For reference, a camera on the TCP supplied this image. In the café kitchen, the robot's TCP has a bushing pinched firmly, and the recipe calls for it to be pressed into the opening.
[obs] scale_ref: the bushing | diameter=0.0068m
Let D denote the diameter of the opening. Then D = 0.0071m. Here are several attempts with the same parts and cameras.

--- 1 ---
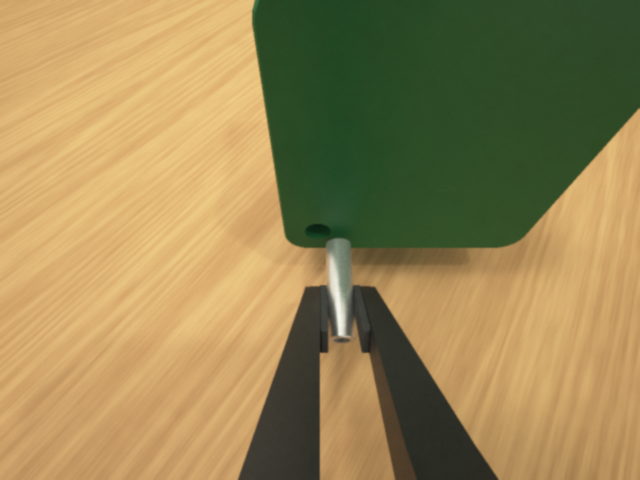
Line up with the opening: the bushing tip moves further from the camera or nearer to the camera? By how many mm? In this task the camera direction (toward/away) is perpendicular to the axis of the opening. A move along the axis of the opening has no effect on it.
nearer, 3.7 mm
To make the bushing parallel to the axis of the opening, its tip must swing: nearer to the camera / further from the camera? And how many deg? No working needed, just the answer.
further, 2°
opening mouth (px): [317, 231]

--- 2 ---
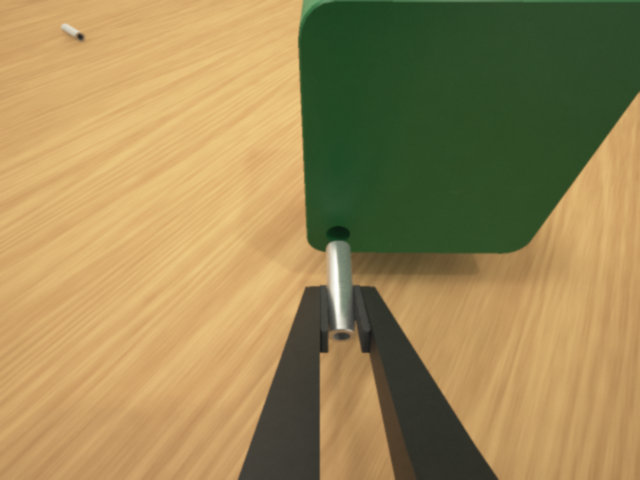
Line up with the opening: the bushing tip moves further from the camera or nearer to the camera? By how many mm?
nearer, 0.1 mm
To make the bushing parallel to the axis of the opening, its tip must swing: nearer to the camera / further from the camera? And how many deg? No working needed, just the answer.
0°
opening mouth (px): [338, 234]

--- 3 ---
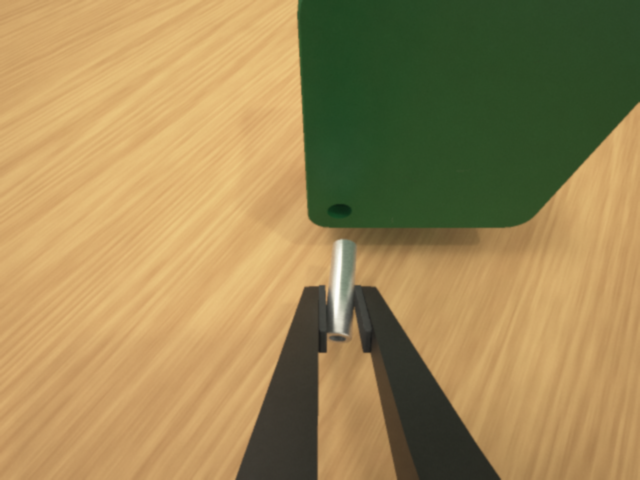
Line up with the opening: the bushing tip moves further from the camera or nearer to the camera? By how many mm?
nearer, 3.1 mm
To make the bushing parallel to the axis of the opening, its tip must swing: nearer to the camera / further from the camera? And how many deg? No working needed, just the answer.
nearer, 4°
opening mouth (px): [339, 211]

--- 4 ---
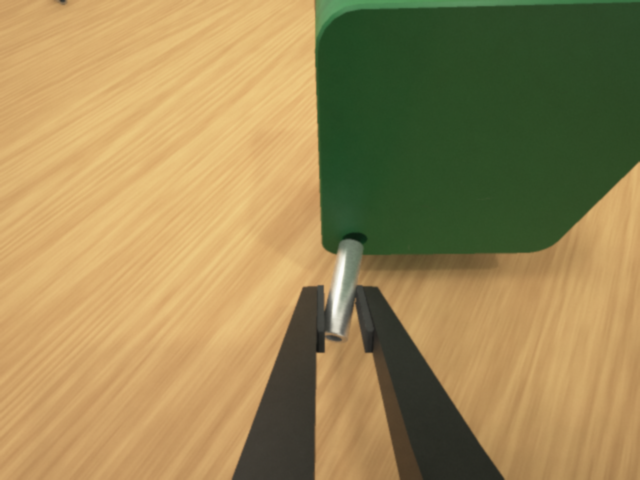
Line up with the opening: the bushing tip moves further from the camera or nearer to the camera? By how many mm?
nearer, 0.7 mm
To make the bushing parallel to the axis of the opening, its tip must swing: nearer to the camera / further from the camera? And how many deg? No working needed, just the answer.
nearer, 2°
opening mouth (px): [354, 239]

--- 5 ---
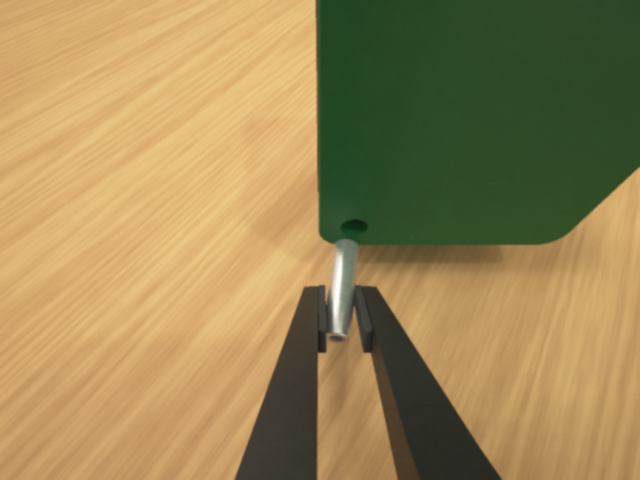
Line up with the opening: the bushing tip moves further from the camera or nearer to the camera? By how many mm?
nearer, 7.8 mm
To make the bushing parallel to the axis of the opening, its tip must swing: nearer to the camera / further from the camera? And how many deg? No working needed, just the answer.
nearer, 2°
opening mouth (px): [354, 227]
